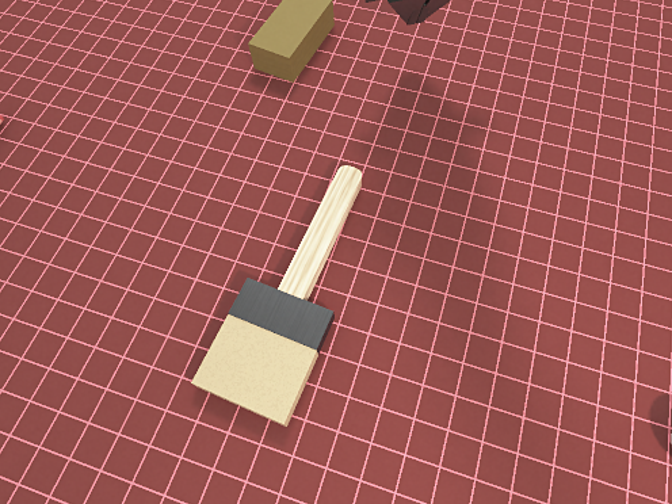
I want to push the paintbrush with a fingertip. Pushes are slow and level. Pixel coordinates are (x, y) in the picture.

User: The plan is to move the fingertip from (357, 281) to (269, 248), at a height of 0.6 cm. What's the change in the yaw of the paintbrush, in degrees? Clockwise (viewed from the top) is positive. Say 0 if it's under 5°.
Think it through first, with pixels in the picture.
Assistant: In the picture, it goes mostly left.
The center of mass is at (287, 304).
The push's line passes above the center of mass.
Pushing left, above the center of mass, turns it counterclockwise.
Answer: -32
